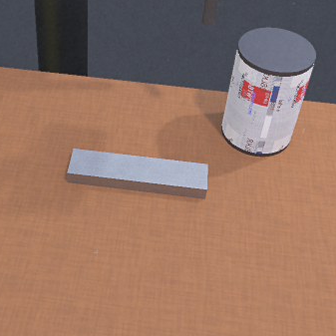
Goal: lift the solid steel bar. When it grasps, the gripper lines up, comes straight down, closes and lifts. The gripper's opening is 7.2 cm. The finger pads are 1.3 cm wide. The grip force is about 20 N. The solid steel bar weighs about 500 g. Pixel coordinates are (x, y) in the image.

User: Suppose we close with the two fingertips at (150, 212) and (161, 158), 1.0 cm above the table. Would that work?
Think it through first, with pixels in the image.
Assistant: Way in: clear.
The fingers overlap it by 0.4 cm from their tips.
Width at the pads: 3.4 cm
Once gripped, the pads press on it about 5° from head-on.
Weight: about 500 g
Center of mass: (138, 173), 2.0 cm horizontally from the middle of where it's gripped
The pads can hold that.
Answer: Yes.
